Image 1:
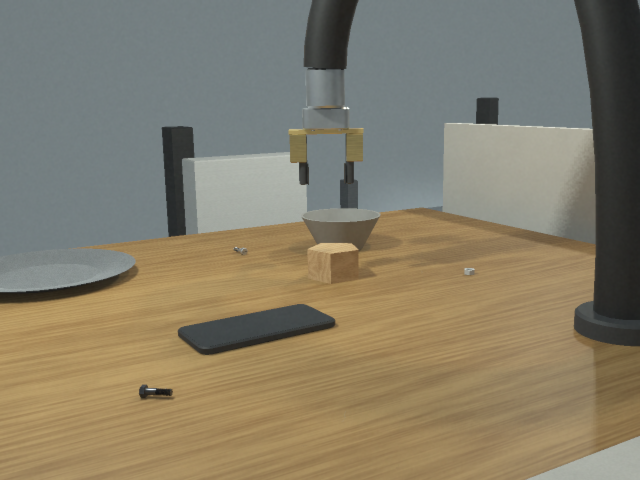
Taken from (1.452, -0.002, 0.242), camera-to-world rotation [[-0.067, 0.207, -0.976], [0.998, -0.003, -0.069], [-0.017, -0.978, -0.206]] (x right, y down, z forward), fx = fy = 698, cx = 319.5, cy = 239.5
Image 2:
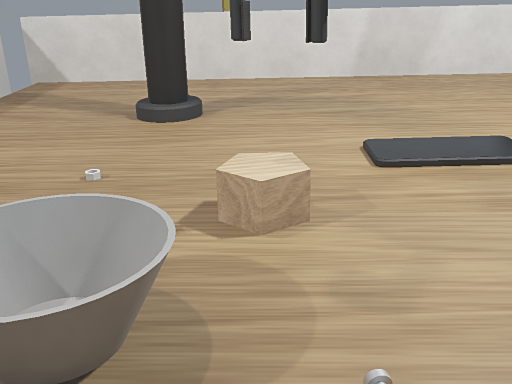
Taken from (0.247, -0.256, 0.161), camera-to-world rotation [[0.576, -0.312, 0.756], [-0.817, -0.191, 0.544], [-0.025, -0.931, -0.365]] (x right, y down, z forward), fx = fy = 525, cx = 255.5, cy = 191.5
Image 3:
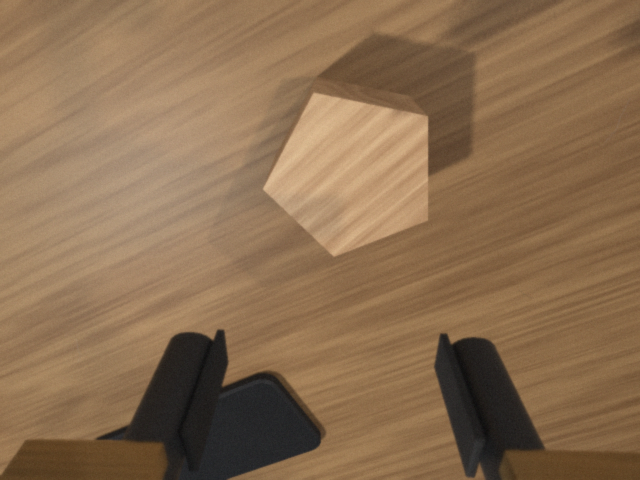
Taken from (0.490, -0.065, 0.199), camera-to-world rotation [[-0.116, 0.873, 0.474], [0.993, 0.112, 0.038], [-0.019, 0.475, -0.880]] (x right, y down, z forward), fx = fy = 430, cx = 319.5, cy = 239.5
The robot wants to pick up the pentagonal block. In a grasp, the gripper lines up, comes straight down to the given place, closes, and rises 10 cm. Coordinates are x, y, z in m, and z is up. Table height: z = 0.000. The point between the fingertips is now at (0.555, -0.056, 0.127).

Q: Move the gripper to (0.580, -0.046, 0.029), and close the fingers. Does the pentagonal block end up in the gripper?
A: No.
